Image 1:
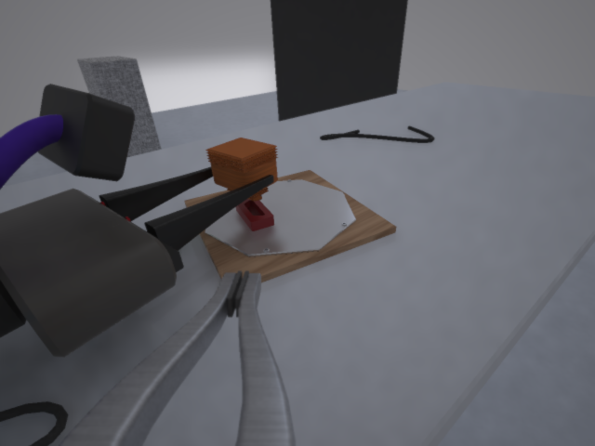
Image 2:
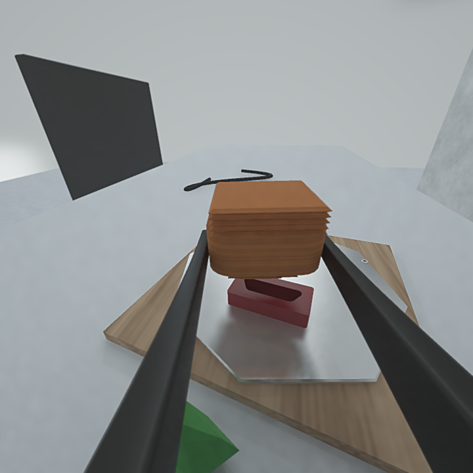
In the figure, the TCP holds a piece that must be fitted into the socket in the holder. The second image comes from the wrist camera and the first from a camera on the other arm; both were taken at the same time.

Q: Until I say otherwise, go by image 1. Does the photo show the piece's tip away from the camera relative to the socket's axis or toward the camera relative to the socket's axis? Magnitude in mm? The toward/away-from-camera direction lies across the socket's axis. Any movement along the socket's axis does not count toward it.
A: 5.1 mm away

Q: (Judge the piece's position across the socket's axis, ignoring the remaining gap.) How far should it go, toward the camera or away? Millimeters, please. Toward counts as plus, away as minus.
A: +5.1 mm

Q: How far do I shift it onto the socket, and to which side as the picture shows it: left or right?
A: 3.1 mm to the right

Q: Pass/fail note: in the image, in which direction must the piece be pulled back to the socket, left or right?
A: Right

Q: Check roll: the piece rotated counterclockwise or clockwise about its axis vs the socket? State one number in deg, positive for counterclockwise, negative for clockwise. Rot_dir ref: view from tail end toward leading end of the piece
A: 23

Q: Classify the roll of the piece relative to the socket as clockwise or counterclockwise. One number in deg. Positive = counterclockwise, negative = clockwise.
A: 23
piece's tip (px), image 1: (248, 196)
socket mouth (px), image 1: (253, 208)
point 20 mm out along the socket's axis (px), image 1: (250, 188)
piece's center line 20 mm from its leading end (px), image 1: (245, 176)
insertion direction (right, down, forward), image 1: [0.04, 0.85, 0.53]
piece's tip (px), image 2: (260, 275)
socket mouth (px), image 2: (270, 289)
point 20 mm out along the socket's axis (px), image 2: (272, 260)
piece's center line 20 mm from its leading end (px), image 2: (261, 243)
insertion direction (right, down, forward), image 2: [0.02, 0.87, 0.49]
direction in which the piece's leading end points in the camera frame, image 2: [0.02, 0.87, 0.49]
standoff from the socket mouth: 9.6 mm
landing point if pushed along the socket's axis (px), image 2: (259, 288)
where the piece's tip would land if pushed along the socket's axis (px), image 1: (249, 206)
